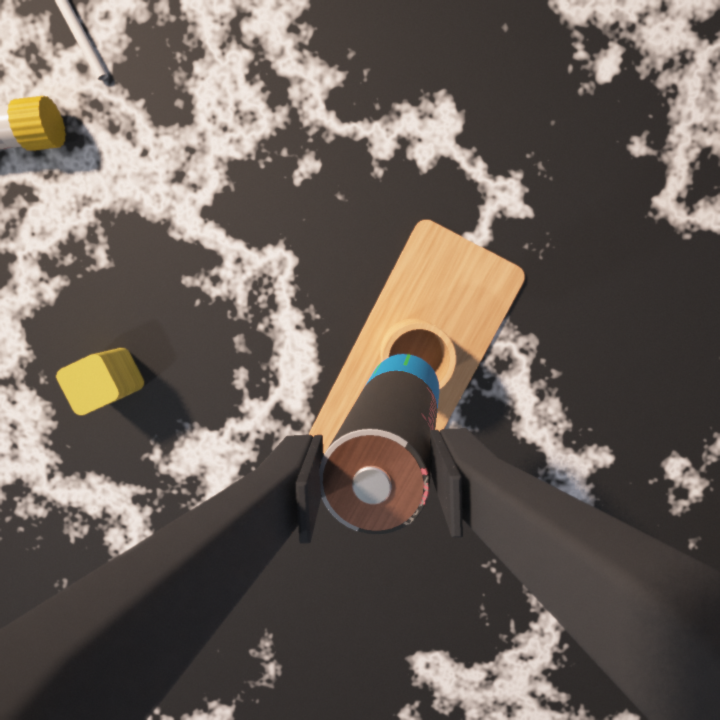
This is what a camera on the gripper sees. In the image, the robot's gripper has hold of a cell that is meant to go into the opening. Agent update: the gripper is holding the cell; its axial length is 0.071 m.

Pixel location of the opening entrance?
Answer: [419, 359]

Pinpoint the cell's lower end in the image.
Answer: [404, 388]

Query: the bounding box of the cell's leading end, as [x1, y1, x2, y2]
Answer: [369, 354, 439, 421]

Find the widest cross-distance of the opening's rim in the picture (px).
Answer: 62

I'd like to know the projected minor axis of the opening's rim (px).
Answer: 60

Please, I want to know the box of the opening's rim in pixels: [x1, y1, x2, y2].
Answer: [388, 329, 449, 389]

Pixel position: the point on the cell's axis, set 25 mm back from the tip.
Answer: [396, 412]

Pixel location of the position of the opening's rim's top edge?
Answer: [419, 329]

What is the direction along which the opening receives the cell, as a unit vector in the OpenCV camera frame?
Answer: [0.02, -0.12, 0.99]

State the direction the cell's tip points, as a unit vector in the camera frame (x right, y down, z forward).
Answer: [0.16, -0.21, 0.97]

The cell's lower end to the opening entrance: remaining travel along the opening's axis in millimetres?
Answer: Can't tell exactly from nearly end-on: probably 34 to 57 mm. A side view would settle it.

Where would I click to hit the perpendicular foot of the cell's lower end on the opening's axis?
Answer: [430, 376]

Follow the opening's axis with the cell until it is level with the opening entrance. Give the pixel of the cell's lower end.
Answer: [397, 369]

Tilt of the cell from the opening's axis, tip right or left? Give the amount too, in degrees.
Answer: 8 degrees right

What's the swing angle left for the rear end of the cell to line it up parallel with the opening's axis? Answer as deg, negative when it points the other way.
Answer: -8

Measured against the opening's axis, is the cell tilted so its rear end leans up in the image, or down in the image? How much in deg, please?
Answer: 5 degrees down

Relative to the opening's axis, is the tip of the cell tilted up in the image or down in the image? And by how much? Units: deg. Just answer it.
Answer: 5 degrees up

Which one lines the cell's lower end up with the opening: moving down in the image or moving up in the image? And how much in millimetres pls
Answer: 3.6 mm up

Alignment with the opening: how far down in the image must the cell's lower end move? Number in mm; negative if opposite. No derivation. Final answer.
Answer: -3.6
